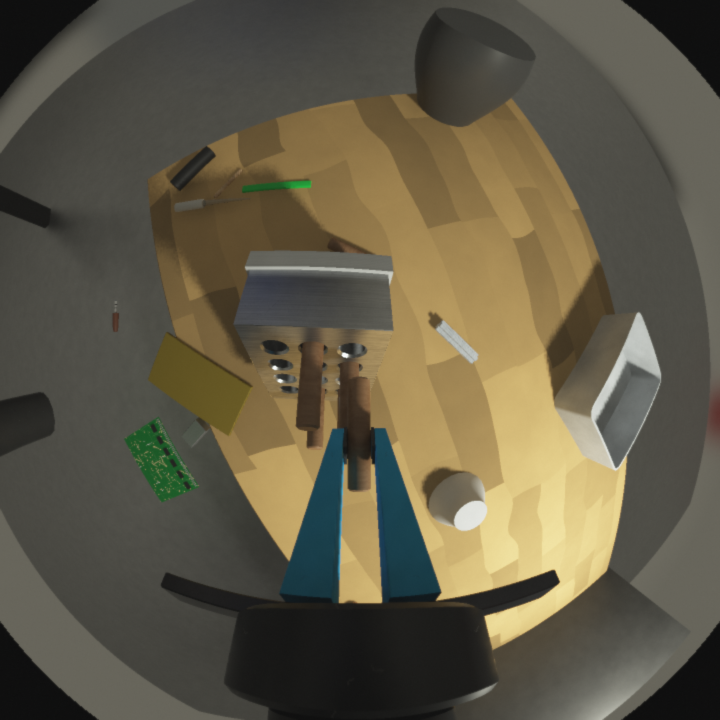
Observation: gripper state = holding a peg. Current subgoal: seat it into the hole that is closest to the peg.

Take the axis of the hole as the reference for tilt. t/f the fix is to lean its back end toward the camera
true
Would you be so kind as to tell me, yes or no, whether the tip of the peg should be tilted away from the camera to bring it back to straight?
Yes
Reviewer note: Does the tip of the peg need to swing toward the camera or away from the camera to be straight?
The tip needs to swing 9° away from the camera.
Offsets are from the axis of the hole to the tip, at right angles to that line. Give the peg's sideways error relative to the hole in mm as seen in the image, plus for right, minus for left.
+3.4 mm
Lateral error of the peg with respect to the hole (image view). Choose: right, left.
Right
